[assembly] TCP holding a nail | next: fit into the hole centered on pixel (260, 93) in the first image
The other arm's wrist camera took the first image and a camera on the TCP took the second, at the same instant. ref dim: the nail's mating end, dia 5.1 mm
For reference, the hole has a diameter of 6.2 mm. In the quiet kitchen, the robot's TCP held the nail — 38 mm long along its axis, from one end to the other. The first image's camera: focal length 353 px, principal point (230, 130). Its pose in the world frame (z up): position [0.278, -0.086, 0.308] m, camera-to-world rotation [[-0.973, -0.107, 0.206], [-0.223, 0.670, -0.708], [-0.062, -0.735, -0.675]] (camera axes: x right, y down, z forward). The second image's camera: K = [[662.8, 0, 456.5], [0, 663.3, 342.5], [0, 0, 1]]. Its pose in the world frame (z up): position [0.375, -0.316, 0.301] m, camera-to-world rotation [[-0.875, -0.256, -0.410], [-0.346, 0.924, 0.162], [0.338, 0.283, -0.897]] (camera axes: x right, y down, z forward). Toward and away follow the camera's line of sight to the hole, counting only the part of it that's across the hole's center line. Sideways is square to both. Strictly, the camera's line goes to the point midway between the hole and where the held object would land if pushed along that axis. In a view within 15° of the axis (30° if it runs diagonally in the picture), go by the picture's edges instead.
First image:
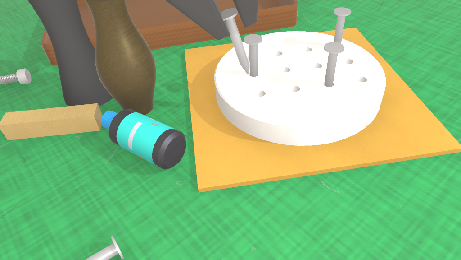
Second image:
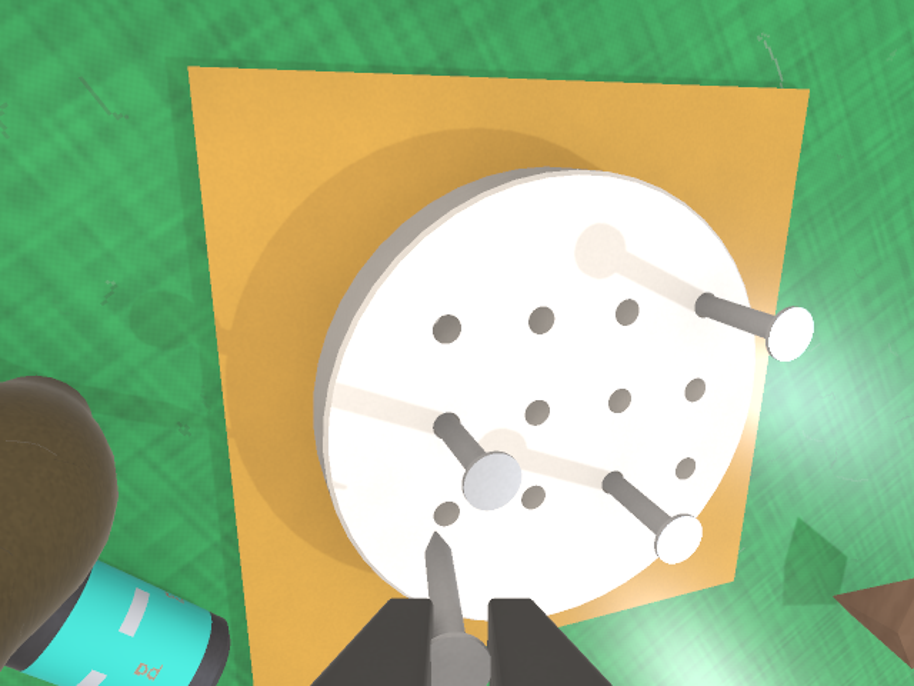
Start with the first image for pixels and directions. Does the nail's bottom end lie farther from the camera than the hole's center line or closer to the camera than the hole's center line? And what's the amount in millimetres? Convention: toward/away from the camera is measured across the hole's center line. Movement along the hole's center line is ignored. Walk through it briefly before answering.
The first image: leading end at (247, 73), hole at (260, 93)
The second image: leading end at (435, 532), hole at (446, 513)
Let g be the gap along the axis, d the offset away from the first image's camera, and s the offset to the right in the first image
s ≈ -7.3 mm
In the first image it looks 11.6 mm out along the axis: 0.8 g + 0.6 d + 0.01 s = 11.6
In the second image it looks 1.8 mm out along the axis: 0.6 g - 0.63 d + 0.5 s = 1.8
Solving: g = 12.3 mm, d = 3.1 mm
=> farther, 3.1 mm
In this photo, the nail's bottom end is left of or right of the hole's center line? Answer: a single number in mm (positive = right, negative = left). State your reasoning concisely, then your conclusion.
Leading end at (247, 73), hole at (260, 93)
Gap along the axis ≈ 12.4 mm
Pushed straight in, it lands at (248, 90)
Its miss has a component of 12.0 px left
Scale that way ≈ 1.64 px/mm
Offset = 12.0 / 1.64 = 7.3 mm
=> -7.3
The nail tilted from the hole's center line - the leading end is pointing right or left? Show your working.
Leading end at (247, 73)
30 mm back along its center line: (232, 27)
If it were straight, that would be at (246, 26)
The difference has a component of 14.0 px left
At about 1.87 px/mm, that's 14.0 / 1.87 = 7.5 mm
Its tail end leans asin(7.5 / 30) = 14° that way, so its leading end points right
=> right
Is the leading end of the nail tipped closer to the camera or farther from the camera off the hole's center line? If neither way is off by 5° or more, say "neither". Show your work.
Leading end at (247, 73)
30 mm back along its center line: (232, 27)
If it were straight, that would be at (246, 26)
The difference has a component of 0.5 px farther from the camera
At about 0.87 px/mm, that's 0.5 / 0.87 = 0.6 mm
Its tail end leans asin(0.6 / 30) = 1° that way, so its leading end points closer to the camera
=> neither
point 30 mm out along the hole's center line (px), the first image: (260, 49)
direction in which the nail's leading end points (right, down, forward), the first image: [0.31, 0.72, 0.62]
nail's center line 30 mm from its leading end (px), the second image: (448, 631)
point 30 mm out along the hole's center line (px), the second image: (500, 599)
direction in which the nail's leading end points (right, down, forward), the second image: [-0.10, -0.24, 0.97]
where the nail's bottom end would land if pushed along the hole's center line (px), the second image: (417, 501)
